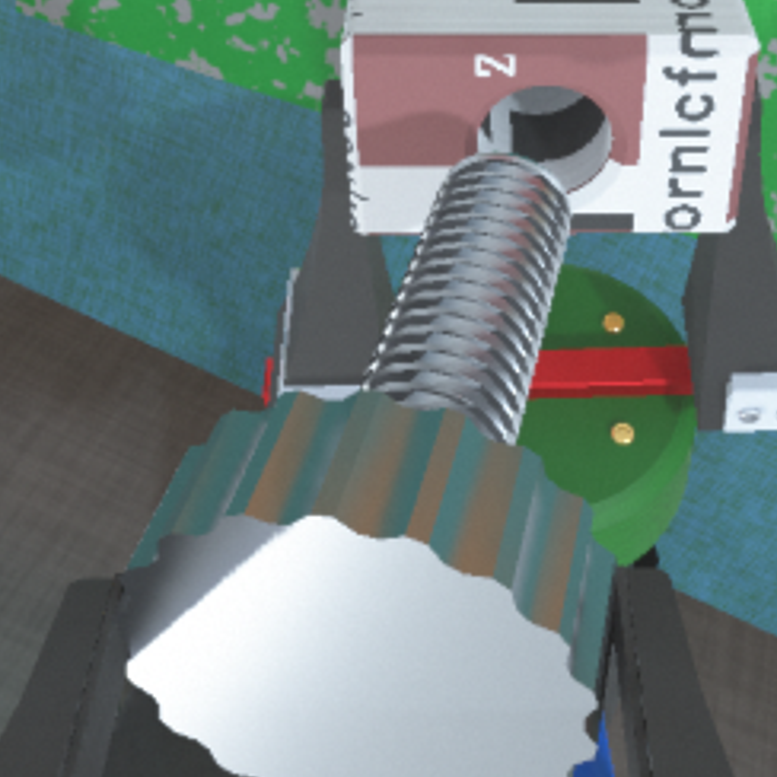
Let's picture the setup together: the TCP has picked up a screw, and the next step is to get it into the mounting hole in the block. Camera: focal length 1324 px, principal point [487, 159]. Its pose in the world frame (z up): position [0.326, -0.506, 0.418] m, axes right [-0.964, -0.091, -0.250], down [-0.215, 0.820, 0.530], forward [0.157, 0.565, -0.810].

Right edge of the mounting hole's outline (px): [613, 146]
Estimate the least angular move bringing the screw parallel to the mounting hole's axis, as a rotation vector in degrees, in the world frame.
[1, -12, 0]
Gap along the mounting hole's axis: 17.3 mm
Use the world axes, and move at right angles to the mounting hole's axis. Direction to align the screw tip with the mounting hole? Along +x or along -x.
-x
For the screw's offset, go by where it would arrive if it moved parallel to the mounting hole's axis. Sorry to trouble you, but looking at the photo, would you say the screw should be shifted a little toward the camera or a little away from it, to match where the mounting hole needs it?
away
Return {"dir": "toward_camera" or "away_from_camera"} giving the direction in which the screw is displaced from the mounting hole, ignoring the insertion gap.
{"dir": "toward_camera"}
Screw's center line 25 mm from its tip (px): [468, 320]
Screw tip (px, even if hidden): [505, 205]
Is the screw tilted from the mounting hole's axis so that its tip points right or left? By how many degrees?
12° right
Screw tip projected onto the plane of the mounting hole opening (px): [502, 138]
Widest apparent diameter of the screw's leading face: 126 px
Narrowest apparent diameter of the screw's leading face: 99 px
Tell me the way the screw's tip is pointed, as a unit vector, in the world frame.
[0.05, -0.02, -1.00]
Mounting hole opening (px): [545, 150]
